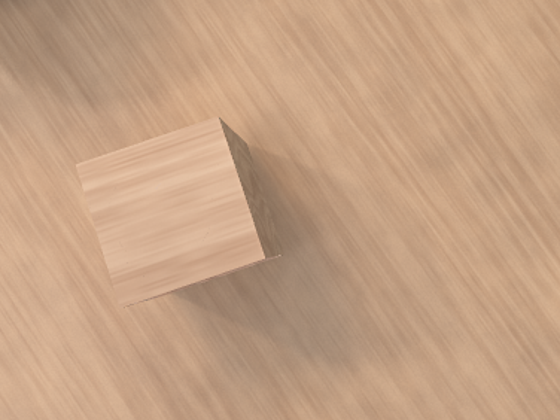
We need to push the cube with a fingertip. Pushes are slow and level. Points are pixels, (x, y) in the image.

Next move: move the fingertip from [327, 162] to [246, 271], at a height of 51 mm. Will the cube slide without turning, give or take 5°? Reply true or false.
false
